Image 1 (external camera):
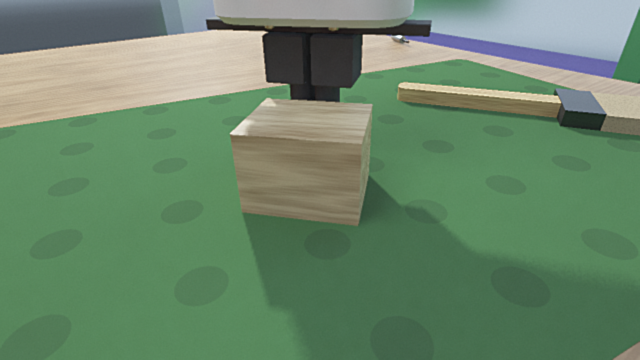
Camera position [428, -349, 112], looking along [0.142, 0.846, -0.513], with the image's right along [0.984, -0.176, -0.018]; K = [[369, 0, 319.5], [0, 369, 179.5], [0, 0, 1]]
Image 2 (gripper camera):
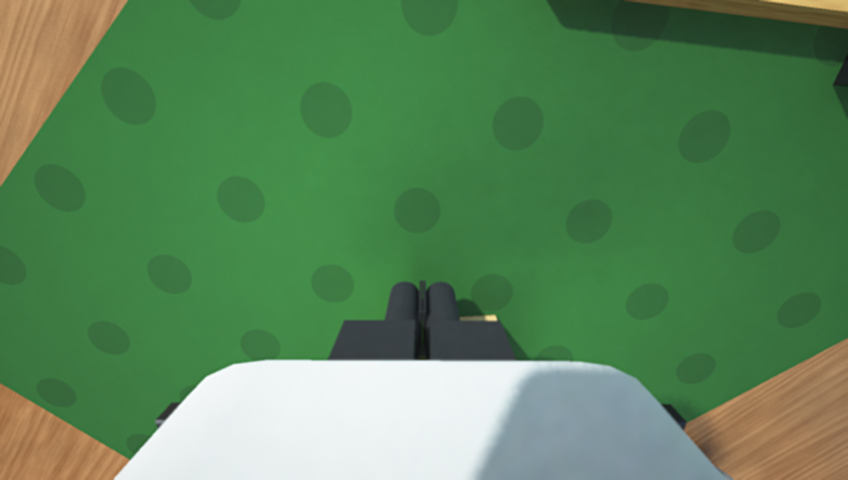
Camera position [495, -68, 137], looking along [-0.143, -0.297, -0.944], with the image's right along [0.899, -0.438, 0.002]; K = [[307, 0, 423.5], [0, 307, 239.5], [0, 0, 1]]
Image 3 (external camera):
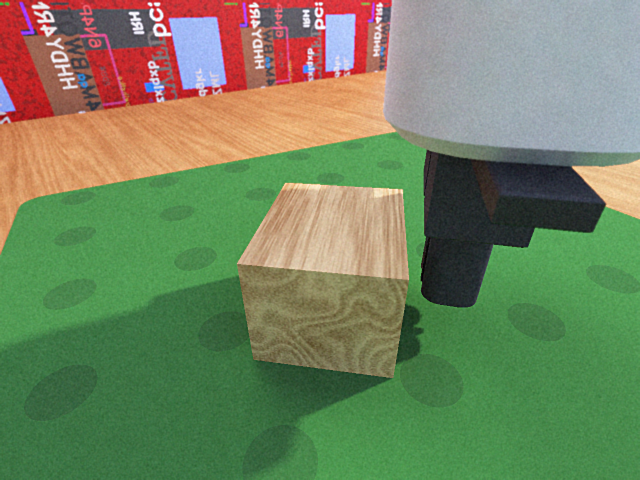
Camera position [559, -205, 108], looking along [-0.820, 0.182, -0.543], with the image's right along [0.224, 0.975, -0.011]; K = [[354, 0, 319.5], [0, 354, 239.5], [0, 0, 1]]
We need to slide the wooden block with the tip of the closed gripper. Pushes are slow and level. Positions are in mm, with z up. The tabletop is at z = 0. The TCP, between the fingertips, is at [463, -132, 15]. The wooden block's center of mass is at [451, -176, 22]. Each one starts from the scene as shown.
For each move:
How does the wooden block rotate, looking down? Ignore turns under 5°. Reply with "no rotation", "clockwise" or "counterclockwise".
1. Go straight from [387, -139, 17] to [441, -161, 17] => clockwise
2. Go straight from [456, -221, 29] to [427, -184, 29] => clockwise
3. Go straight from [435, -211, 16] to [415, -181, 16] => clockwise
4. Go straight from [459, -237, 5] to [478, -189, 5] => counterclockwise
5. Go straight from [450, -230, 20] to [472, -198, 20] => counterclockwise
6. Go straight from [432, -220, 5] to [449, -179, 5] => no rotation
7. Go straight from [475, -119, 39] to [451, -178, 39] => no rotation
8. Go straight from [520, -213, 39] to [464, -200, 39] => clockwise
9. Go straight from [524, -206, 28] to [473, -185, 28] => no rotation
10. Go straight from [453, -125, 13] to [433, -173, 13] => counterclockwise
